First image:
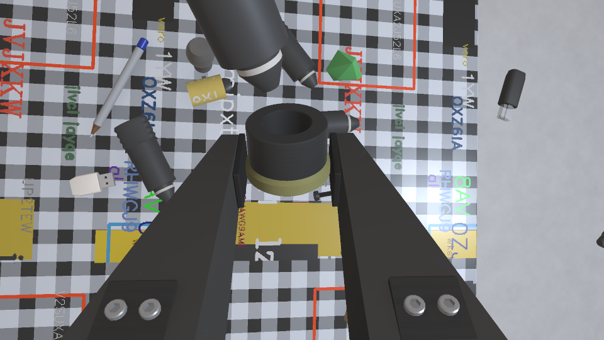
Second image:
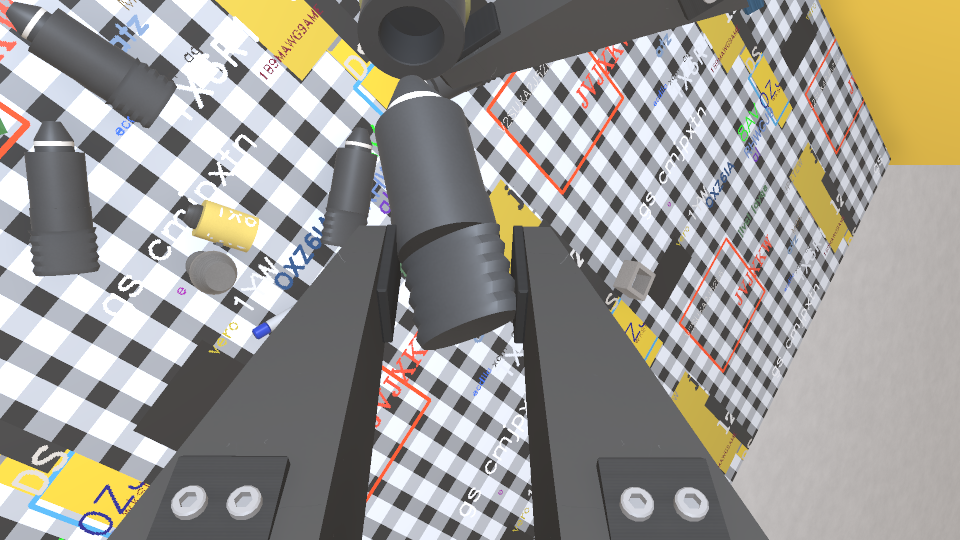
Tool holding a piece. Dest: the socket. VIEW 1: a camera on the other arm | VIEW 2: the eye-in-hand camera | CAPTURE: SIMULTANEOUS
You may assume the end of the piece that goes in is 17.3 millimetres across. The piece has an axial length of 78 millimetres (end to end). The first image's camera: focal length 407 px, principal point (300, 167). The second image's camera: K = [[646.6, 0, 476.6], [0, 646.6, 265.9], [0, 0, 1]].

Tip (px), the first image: (270, 86)
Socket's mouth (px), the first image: (286, 121)
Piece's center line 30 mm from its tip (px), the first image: (235, 9)
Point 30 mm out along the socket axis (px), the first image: (284, 44)
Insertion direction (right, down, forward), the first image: [0.01, 0.81, 0.59]
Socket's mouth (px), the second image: (411, 37)
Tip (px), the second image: (410, 84)
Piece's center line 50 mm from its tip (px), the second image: (446, 233)
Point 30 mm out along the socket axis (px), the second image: (404, 101)
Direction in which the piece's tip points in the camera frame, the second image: [-0.23, -0.89, 0.39]
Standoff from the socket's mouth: 12.7 mm
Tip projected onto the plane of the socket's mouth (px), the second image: (412, 58)
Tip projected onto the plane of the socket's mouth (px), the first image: (271, 116)
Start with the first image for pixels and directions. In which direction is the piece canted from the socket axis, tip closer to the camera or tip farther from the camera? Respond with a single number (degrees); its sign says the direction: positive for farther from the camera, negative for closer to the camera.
2
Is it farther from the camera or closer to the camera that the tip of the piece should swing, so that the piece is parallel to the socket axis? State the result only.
Closer
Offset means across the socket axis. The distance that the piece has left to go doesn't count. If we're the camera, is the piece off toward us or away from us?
away from us
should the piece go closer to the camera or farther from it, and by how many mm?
closer to the camera, 4.4 mm
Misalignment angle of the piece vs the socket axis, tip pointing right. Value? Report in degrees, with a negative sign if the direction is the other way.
19
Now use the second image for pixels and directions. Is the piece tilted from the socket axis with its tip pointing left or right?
Left
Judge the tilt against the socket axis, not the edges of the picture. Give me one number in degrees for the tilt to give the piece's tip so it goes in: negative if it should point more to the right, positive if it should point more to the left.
-15°
